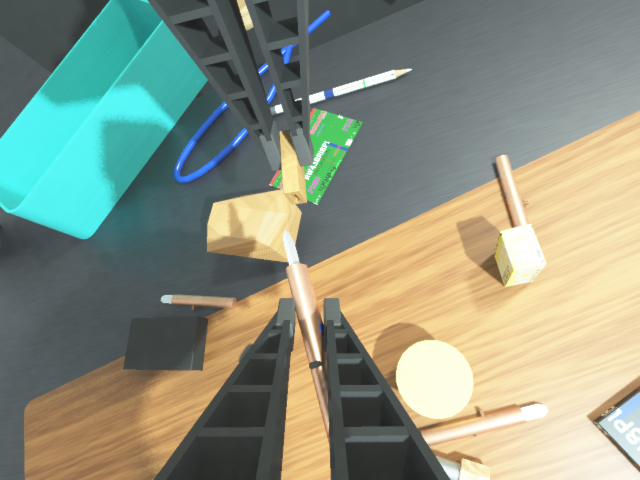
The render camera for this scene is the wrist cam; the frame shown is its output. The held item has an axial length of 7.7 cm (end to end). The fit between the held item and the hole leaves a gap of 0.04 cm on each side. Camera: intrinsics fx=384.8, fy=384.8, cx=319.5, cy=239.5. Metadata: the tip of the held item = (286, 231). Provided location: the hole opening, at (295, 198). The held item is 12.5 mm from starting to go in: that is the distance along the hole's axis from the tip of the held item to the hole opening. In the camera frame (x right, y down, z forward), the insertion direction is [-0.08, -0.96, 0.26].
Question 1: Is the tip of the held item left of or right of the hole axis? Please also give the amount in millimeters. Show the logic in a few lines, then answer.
Tip at (286, 231), hole at (295, 198)
Gap along the axis ≈ 12.5 mm
Pushed straight in, it lands at (284, 197)
Its miss has a component of 10.6 px left
Scale that way ≈ 2.82 px/mm
Offset = 10.6 / 2.82 = 3.8 mm
So: left, 3.8 mm
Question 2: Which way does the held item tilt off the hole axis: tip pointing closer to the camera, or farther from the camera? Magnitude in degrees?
farther, 10 degrees
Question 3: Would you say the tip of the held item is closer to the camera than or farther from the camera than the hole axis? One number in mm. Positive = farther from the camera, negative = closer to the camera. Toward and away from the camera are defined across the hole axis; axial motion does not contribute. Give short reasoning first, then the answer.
Tip at (286, 231), hole at (295, 198)
Gap along the axis ≈ 12.5 mm
Pushed straight in, it lands at (284, 197)
Its miss has a component of 1.1 px closer to the camera
Scale that way ≈ 1.04 px/mm
Offset = 1.1 / 1.04 = 1.1 mm
So: -1.1
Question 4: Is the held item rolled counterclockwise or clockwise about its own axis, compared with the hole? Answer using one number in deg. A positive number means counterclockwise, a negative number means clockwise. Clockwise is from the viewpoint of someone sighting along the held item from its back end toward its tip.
12
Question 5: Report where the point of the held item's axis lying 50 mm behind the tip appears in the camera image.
(325, 379)
